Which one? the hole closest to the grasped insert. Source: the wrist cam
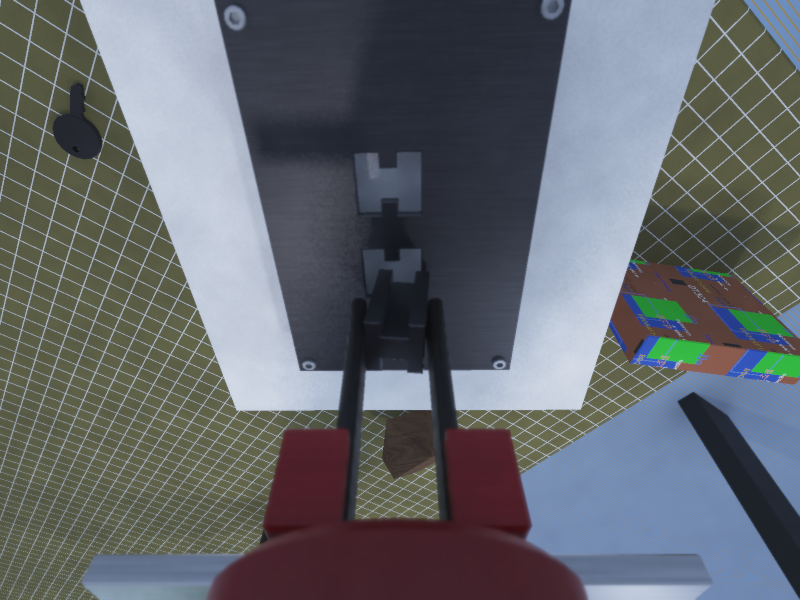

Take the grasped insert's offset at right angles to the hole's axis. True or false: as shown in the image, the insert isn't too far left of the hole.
True
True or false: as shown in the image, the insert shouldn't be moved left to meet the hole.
False
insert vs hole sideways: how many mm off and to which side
4.8 mm, right
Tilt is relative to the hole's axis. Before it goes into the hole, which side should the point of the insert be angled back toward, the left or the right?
It should be angled back toward the left.
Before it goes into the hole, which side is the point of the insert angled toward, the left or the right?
It's angled toward the right.
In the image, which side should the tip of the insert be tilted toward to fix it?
Left
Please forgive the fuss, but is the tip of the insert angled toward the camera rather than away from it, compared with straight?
No
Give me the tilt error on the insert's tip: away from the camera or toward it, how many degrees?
Away from the camera, 6°
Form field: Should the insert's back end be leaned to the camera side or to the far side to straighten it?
The back end should be leaned 6° to the far side.
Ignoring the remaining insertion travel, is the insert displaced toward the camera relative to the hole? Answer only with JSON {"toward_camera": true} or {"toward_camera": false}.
{"toward_camera": false}
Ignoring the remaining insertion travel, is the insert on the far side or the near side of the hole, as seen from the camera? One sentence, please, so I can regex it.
It is on the far side.
